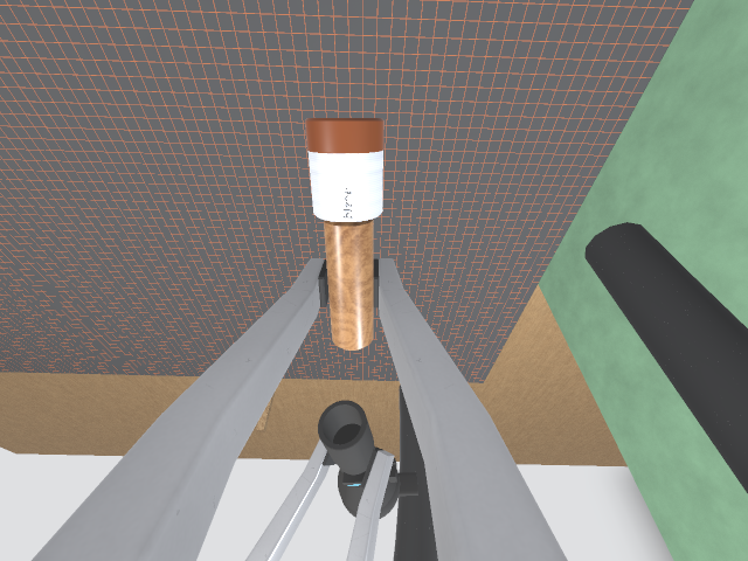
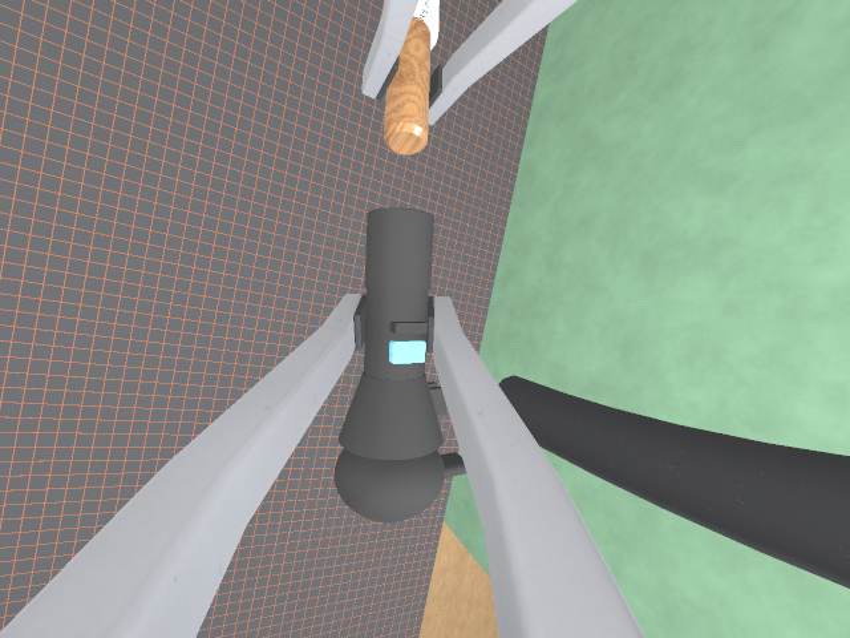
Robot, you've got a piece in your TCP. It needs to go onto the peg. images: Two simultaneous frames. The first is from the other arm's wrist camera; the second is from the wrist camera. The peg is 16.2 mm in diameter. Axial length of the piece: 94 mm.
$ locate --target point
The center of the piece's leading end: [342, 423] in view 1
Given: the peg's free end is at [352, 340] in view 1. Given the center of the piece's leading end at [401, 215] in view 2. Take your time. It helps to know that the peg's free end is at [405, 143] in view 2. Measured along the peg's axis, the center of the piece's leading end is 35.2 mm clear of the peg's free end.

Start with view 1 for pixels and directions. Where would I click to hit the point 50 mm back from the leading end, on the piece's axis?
[361, 464]
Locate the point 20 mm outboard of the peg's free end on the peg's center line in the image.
[354, 378]
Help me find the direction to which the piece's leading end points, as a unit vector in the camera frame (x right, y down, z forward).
[-0.13, -0.73, -0.67]
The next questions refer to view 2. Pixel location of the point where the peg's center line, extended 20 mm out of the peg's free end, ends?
[403, 192]
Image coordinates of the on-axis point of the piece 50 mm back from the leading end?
[394, 373]
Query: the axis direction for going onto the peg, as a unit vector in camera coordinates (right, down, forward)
[0.03, -0.97, 0.23]
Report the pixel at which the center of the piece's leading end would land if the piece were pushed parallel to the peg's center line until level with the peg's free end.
[405, 120]
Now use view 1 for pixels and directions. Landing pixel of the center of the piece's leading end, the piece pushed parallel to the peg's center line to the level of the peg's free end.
[337, 357]
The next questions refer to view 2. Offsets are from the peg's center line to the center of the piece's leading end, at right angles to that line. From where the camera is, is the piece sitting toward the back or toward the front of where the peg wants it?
front
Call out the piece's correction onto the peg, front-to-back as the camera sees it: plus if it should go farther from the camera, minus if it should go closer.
+11.1 mm
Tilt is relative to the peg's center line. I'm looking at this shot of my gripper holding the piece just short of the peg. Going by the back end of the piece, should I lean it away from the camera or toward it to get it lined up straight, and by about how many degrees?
Toward the camera, 17°
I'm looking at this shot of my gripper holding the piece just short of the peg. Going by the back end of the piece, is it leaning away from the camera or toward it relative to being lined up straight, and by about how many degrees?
Away from the camera, 17°
